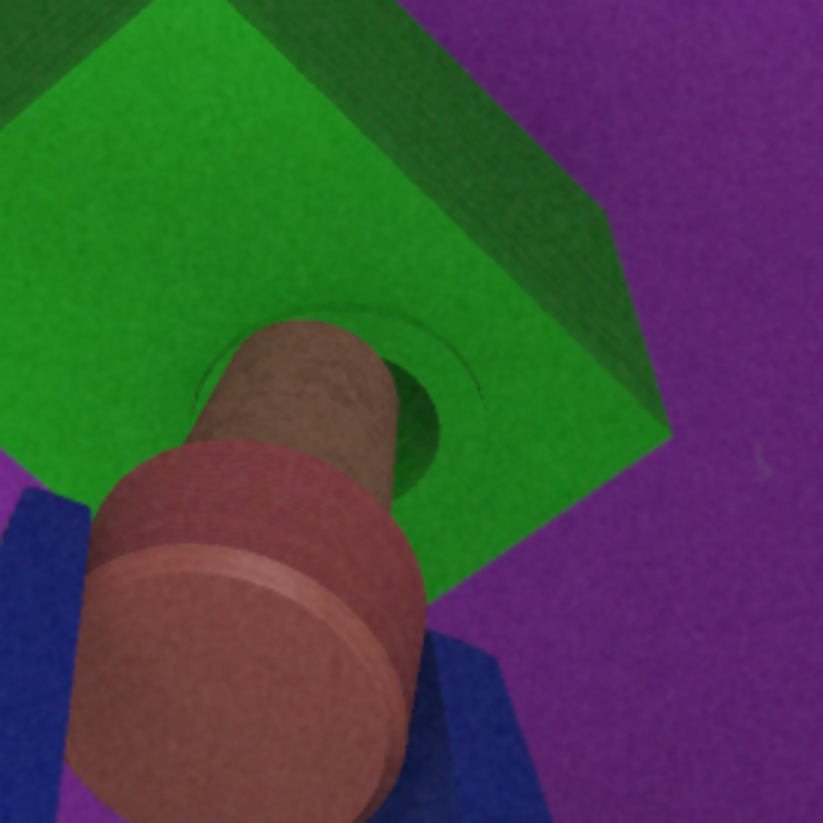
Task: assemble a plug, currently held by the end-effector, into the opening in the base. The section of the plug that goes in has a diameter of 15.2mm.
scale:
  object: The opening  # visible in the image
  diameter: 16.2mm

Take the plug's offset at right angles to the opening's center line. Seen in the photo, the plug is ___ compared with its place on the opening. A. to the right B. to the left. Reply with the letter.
B
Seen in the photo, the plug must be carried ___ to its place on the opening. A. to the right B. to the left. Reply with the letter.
A
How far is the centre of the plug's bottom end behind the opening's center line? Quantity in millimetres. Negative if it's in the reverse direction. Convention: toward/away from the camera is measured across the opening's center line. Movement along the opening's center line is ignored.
-13
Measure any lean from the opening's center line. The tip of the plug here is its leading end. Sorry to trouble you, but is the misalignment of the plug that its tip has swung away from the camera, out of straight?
Yes
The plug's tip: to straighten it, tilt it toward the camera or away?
Toward, by 5°.
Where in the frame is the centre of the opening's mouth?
[338, 433]
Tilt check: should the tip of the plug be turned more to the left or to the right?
left
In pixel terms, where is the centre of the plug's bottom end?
[310, 397]
